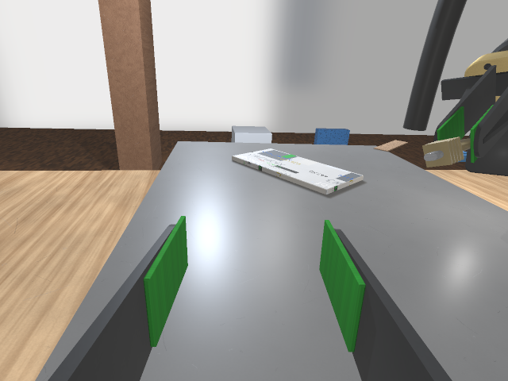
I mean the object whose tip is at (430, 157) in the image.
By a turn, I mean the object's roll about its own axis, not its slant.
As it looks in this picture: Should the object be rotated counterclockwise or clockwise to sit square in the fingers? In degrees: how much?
clockwise, 13 deg
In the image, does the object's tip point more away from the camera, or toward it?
toward
